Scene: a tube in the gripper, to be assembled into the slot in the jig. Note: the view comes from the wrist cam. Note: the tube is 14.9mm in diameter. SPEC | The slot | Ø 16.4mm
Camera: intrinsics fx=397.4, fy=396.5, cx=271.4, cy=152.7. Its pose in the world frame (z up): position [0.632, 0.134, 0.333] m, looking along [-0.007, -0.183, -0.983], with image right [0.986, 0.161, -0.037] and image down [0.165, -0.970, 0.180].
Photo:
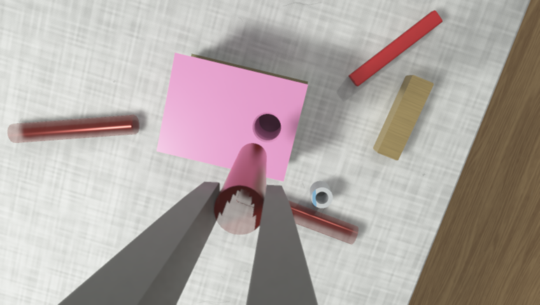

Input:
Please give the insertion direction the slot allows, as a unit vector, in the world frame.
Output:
[0.00, 0.00, -1.00]
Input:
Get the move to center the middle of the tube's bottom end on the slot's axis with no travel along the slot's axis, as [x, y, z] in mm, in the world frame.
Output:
[4.3, 12.4, 0.0]
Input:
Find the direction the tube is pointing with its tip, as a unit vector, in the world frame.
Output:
[-0.04, -0.03, -1.00]
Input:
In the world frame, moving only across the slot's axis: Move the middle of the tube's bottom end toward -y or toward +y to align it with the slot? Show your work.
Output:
Move to the right ≈ 6.2 mm, along [0.99, 0.16, 0.00]
Move toward the bottom of the picture ≈ -11.6 mm, along [0.16, -0.99, 0.00]
y: 6.2 × 0.16 + -11.6 × -0.99 = 12.5 mm
So: +y
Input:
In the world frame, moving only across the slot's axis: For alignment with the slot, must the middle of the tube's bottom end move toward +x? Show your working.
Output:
Move to the right ≈ 6.2 mm, along [0.99, 0.16, 0.00]
Move toward the bottom of the picture ≈ -11.6 mm, along [0.16, -0.99, 0.00]
x: 6.2 × 0.99 + -11.6 × 0.16 = 4.3 mm
So: Yes
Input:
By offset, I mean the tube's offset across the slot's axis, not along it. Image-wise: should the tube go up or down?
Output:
Up
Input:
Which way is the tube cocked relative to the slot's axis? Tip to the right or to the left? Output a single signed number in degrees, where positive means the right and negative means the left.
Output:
-3
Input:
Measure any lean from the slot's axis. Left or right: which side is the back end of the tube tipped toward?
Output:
Right
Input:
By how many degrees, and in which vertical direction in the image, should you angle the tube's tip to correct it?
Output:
2° up
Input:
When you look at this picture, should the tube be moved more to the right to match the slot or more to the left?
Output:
right
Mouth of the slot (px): (267, 127)
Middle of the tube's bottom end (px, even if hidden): (252, 156)
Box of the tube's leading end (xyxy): [240, 144, 265, 169]
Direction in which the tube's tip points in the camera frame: [-0.01, -0.15, 0.99]
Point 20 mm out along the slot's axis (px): (265, 131)
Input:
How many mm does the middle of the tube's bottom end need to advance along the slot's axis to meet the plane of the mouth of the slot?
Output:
Unclear from nearly end-on: roughly 27 to 52 mm. A look from the side would settle it.
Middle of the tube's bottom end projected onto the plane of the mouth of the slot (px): (257, 146)
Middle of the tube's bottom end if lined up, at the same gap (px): (264, 135)
